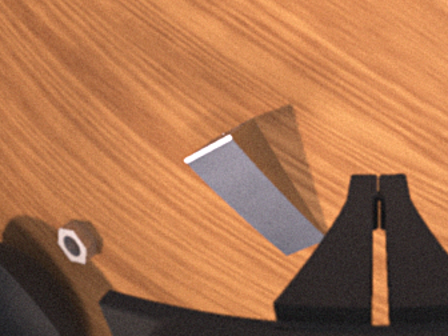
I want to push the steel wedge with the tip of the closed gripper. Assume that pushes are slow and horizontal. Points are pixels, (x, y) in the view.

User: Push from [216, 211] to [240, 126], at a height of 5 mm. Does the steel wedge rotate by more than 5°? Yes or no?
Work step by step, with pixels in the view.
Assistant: In the view, it goes mostly up.
The center of mass is at [252, 181]. Projected to the push's height, it's at [257, 175].
The push's line passes left of the center of mass.
Pushing up, left of the center of mass, turns it clockwise.
Answer: Yes
